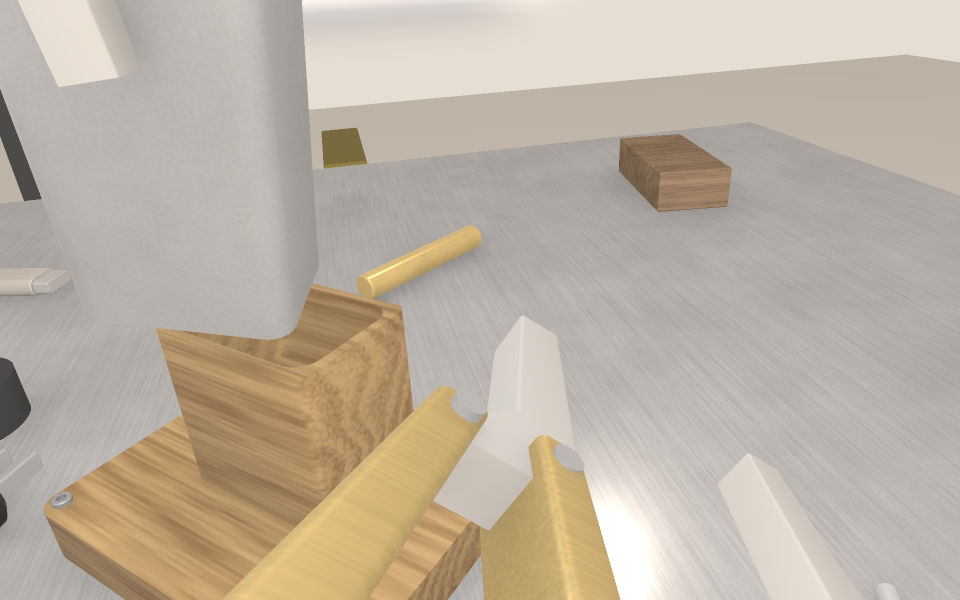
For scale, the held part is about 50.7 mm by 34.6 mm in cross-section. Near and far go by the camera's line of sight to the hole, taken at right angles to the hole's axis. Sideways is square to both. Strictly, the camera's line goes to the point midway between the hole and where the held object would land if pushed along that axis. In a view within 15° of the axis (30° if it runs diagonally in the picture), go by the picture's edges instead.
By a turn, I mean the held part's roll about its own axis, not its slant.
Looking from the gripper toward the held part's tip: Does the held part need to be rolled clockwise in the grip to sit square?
No

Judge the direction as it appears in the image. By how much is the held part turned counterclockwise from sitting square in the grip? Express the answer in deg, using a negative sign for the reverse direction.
-2

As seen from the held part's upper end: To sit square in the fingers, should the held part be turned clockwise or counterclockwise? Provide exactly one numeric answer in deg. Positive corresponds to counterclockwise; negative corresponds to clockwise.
2

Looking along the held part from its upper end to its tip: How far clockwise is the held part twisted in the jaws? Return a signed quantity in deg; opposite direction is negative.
2
